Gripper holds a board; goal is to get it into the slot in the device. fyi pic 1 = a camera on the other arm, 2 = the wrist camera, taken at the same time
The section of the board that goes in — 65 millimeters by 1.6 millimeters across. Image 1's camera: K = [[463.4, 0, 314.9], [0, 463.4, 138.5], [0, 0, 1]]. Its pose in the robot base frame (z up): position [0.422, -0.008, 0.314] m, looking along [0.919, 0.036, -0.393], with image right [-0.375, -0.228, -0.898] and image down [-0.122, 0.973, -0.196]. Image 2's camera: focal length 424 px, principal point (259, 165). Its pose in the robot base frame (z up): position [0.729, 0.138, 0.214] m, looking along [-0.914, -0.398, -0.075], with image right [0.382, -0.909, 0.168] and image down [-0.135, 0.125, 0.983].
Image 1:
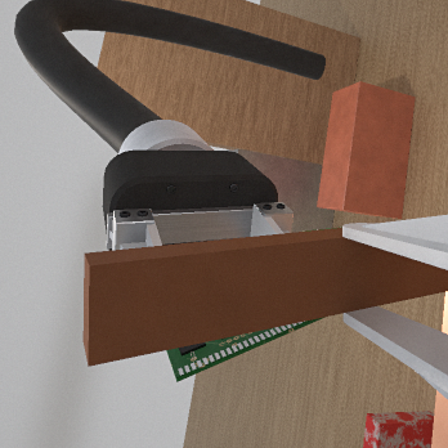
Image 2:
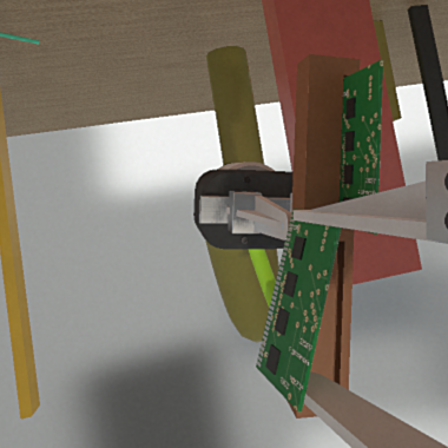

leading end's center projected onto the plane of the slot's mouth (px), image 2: (272, 282)
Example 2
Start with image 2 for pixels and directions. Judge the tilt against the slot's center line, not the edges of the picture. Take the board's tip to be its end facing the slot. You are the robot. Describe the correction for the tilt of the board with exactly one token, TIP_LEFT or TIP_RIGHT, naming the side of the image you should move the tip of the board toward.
TIP_RIGHT
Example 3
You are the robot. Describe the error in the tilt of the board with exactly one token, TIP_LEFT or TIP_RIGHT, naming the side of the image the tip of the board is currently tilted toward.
TIP_LEFT
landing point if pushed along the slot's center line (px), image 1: (278, 344)
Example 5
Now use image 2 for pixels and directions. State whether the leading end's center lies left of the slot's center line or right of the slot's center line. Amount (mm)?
29.9 mm left
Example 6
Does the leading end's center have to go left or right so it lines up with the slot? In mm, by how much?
29.9 mm right
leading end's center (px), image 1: (271, 339)
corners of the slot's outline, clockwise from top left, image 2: (337, 240), (344, 240), (339, 393), (332, 393)
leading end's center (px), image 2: (276, 285)
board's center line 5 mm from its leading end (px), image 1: (266, 331)
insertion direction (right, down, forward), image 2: [-0.22, 0.01, 0.97]
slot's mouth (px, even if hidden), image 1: (233, 257)
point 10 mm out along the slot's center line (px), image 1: (223, 252)
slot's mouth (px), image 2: (338, 317)
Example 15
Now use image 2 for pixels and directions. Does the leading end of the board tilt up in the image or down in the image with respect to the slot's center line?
down
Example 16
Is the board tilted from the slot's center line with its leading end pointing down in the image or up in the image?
down
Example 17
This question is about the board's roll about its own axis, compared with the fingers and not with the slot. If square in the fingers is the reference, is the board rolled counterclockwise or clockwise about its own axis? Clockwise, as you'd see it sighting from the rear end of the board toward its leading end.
clockwise
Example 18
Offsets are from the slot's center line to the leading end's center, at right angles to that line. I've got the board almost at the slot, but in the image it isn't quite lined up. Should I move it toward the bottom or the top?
bottom
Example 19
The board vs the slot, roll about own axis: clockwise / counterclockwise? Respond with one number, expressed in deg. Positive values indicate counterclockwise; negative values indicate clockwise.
-13
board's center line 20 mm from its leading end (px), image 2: (298, 297)
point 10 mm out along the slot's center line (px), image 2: (348, 325)
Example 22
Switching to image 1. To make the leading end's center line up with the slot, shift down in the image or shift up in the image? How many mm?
30.4 mm up
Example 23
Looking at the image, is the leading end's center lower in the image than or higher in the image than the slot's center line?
lower
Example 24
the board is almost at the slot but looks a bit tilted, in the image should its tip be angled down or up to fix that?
its tip should be angled up.
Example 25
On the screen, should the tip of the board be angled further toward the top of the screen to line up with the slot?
Yes
